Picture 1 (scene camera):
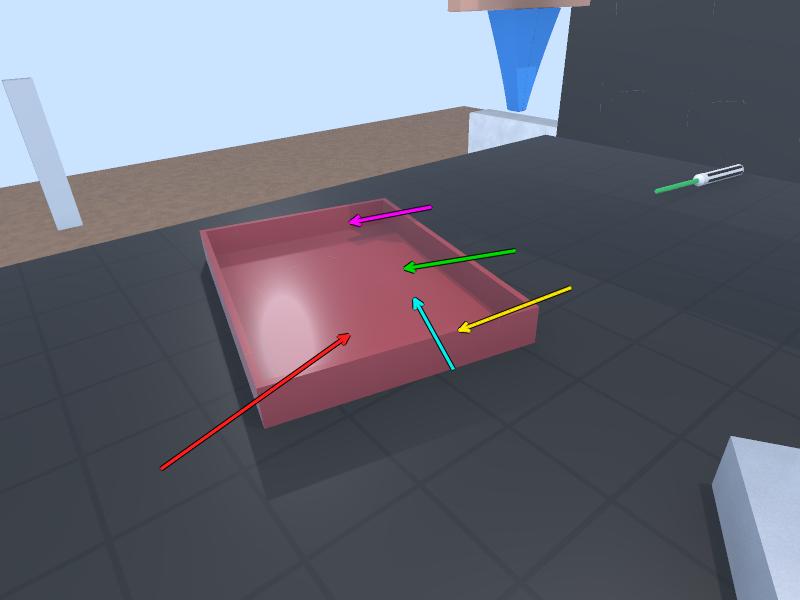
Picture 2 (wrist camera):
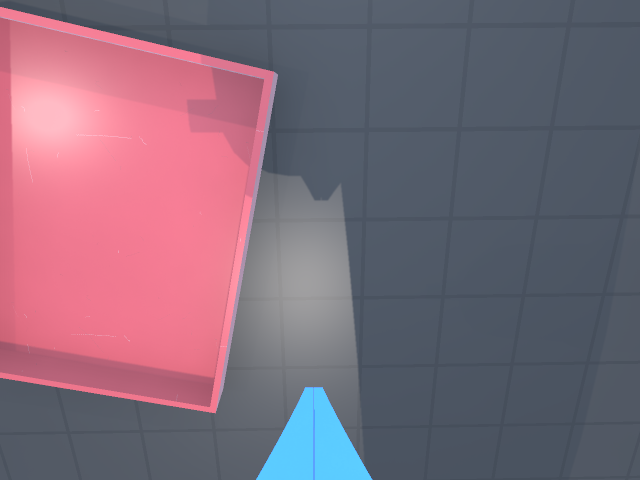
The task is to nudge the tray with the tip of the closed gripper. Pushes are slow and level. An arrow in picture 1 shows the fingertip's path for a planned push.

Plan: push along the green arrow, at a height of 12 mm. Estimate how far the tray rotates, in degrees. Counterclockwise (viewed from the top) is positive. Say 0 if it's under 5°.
0
